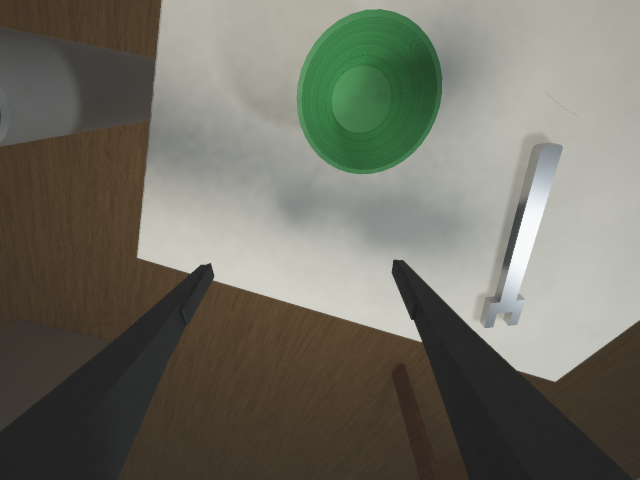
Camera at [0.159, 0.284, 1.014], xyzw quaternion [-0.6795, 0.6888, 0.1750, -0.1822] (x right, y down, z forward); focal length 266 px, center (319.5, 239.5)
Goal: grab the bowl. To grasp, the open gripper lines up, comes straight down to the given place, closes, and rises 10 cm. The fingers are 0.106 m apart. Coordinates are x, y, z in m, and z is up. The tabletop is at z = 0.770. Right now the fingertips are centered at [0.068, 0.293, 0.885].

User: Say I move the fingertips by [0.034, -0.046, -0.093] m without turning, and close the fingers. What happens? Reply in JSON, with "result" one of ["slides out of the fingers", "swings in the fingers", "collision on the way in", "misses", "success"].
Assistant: {"result": "slides out of the fingers"}

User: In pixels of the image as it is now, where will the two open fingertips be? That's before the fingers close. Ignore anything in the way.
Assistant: [297, 170] and [423, 167]

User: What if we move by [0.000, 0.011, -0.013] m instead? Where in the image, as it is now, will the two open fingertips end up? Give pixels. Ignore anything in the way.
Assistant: [203, 258] and [370, 254]

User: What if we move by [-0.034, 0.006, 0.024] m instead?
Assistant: [201, 341] and [385, 337]
